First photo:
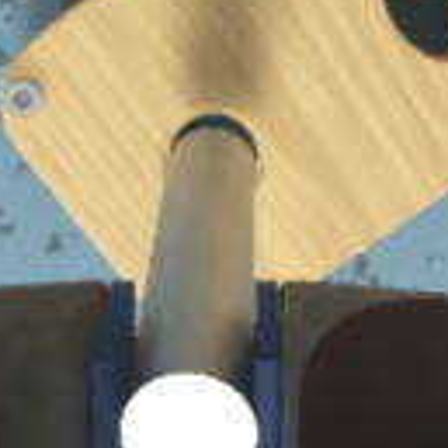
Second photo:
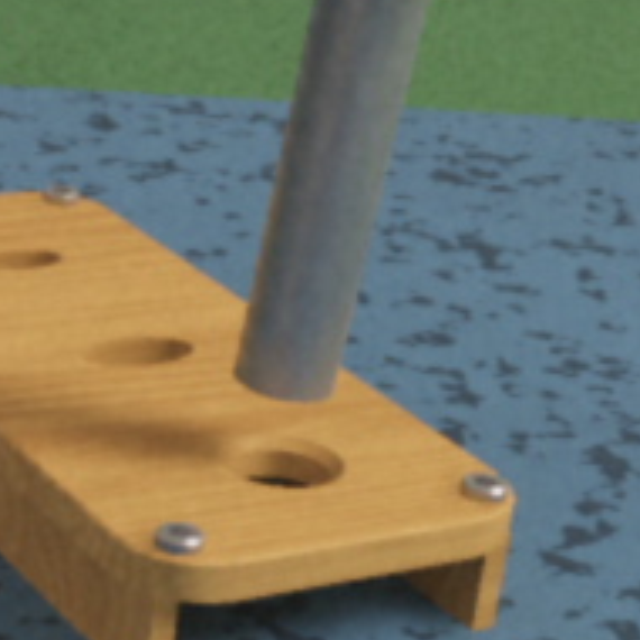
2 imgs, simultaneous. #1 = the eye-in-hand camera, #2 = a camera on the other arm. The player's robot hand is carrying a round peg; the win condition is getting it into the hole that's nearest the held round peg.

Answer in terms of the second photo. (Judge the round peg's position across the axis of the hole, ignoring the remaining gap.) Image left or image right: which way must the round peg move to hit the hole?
Image right
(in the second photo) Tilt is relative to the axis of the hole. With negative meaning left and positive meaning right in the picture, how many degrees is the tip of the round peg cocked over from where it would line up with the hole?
-5.0°
